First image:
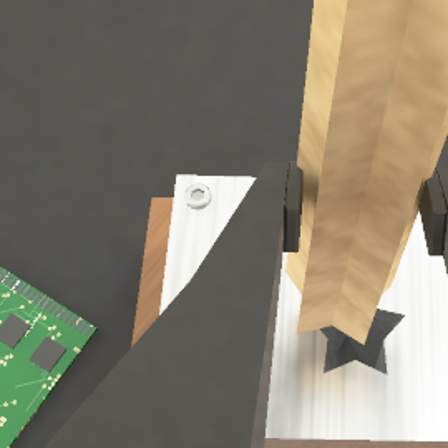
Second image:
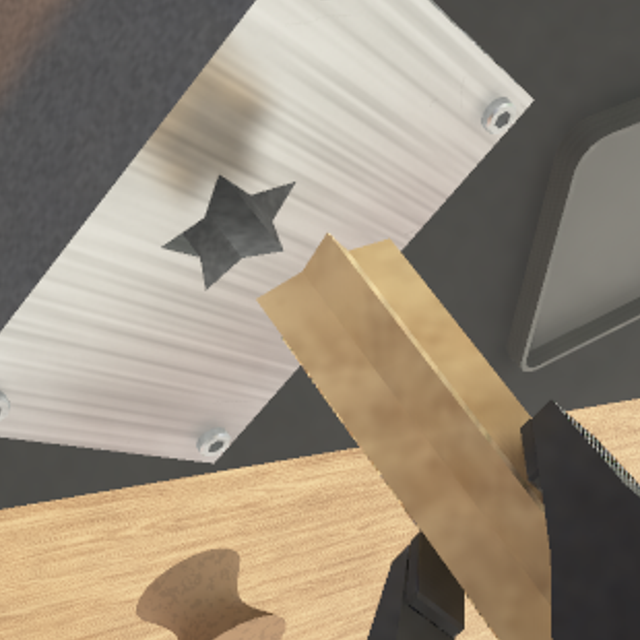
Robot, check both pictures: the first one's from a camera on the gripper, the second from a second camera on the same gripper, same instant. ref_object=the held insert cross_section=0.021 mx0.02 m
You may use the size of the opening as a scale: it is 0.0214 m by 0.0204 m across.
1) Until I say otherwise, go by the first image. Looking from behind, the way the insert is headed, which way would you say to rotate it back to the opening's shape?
Counterclockwise.

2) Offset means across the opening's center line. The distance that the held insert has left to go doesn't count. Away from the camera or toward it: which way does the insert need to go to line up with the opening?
toward

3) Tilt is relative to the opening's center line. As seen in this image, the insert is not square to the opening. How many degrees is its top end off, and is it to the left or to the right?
3 degrees, to the right

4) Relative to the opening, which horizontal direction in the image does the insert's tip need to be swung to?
Right

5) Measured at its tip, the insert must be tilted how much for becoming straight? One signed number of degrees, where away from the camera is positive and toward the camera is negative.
+6°

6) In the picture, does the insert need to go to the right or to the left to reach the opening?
It needs to go to the right.
